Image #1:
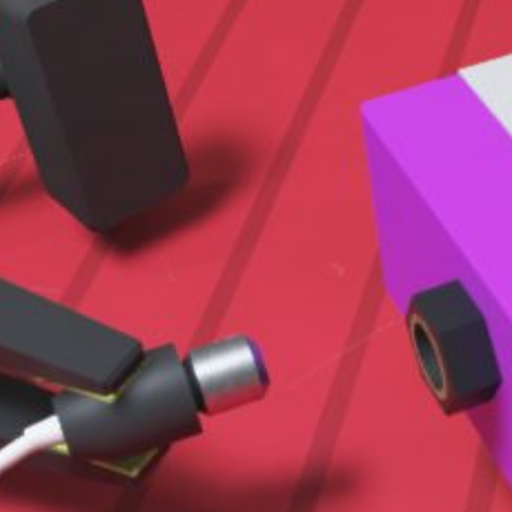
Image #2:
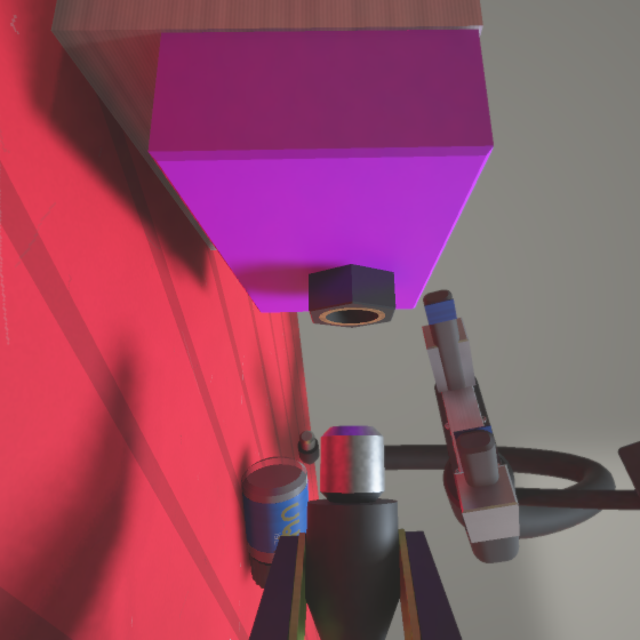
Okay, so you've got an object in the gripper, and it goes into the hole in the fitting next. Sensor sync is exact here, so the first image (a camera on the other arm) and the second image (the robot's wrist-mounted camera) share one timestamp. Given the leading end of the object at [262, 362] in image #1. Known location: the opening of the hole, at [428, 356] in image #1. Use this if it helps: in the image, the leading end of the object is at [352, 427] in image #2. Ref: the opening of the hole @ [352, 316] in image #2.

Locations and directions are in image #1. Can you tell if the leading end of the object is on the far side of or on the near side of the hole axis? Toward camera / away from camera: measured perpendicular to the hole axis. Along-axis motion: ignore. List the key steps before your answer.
Image #1: leading end at [262, 362], hole at [428, 356]
Image #2: leading end at [352, 427], hole at [352, 316]
Let g be the gap along the axis, d the offset away from image #1's camera, and s the offset downward in image #1
s ≈ -9.1 mm
In image #1 it looks 28.9 mm out along the axis: 0.97 g + 0.23 d = 28.9
In image #2 it looks -0.7 mm across the axis (right is positive): -0.68 d - 0.73 s = -0.7
Solving: g = 27.2 mm, d = 10.8 mm
Final answer: far side
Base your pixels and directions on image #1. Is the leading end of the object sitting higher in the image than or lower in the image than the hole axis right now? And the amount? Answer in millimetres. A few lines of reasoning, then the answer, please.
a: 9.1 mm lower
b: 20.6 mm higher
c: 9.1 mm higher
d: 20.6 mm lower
Leading end at [262, 362], hole at [428, 356]
Gap along the axis ≈ 27.2 mm
Pushed straight in, it lands at [399, 314]
Its miss has a component of 49.2 px toward the top of the picture
Scale that way ≈ 5.38 px/mm
Offset = 49.2 / 5.38 = 9.1 mm
Final answer: c
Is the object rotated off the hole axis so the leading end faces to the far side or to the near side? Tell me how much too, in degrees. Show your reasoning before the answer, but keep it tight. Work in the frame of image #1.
If it were straight, the object would be seen about 83° from end-on
It's seen about 85° from end-on
Its rear end leans 85 - 83 = 2° to the far side, so its leading end points to the near side
Final answer: near side, 2°
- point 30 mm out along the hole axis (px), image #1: [271, 413]
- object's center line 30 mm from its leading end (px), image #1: [100, 416]
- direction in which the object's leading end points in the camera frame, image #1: [0.91, -0.30, 0.28]
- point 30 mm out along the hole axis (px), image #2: [355, 441]
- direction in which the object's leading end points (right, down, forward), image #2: [-0.01, -0.95, 0.32]
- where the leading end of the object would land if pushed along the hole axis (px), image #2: [348, 300]
